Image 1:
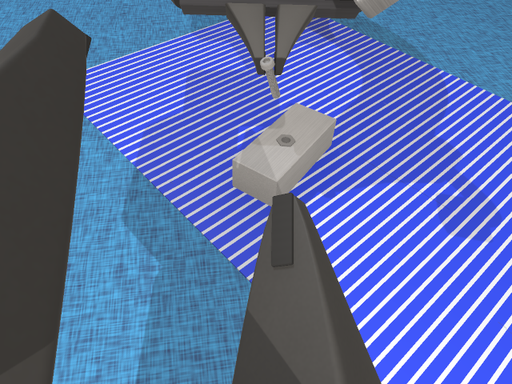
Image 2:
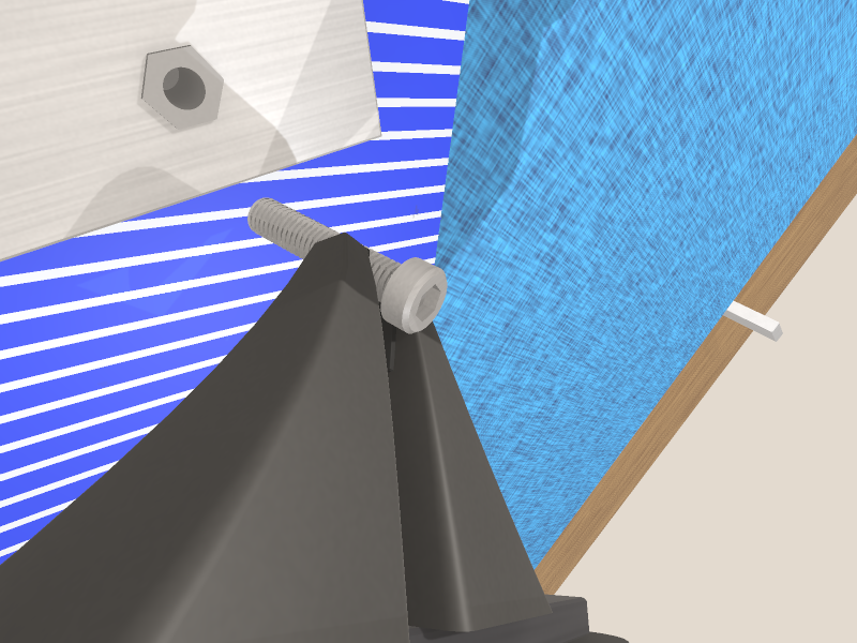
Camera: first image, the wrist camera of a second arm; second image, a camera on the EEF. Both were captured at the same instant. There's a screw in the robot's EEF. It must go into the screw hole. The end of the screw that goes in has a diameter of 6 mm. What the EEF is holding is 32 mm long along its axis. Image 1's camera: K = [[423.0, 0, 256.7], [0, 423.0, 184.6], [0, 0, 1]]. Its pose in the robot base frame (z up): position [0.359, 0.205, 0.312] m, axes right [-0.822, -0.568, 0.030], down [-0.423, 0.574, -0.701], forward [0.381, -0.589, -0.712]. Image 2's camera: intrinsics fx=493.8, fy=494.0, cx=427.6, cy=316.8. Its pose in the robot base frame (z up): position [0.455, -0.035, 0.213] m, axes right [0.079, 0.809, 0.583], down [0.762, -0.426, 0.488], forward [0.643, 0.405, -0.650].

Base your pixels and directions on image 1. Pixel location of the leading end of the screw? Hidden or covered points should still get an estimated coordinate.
(276, 95)
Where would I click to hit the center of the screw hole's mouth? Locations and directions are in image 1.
(285, 139)
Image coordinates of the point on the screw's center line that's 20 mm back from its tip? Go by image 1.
(270, 74)
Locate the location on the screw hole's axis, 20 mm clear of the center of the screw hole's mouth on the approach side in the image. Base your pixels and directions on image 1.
(288, 118)
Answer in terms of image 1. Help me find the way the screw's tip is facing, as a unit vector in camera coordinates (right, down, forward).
[0.24, 0.55, 0.80]
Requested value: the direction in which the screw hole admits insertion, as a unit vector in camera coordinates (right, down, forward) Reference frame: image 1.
[-0.03, 0.70, 0.71]
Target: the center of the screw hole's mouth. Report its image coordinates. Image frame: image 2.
(184, 89)
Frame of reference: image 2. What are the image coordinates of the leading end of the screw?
(262, 215)
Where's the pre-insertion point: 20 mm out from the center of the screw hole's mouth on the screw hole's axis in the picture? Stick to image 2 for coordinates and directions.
(217, 112)
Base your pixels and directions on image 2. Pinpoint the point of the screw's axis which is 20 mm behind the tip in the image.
(358, 266)
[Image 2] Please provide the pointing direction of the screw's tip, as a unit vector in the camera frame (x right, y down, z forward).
[-0.80, -0.44, 0.42]
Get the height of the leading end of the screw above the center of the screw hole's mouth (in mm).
33.7
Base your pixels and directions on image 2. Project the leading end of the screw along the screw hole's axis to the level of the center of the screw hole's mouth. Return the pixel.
(200, 155)
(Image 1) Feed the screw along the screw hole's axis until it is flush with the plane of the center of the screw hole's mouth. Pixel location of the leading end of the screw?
(273, 132)
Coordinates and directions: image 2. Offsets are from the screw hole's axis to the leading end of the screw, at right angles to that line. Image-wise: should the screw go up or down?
Up
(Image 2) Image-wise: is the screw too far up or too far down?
Too far down
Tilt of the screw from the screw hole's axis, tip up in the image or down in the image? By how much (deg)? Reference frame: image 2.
6° up
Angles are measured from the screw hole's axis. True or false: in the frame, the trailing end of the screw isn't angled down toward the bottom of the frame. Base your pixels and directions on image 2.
False
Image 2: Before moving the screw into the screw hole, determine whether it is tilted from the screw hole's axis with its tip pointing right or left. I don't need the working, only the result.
Left
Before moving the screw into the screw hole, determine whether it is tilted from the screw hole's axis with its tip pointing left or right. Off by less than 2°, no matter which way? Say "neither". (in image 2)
Left
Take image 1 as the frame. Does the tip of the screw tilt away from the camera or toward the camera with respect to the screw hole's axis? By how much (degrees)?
11° away
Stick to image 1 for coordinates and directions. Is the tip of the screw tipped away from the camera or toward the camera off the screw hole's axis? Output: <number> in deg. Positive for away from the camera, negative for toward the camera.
11
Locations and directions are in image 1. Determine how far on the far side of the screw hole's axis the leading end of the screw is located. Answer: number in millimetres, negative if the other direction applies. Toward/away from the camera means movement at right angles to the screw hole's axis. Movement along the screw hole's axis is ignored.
7.3
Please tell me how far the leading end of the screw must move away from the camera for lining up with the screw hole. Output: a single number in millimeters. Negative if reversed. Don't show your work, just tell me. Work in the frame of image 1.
-7.3
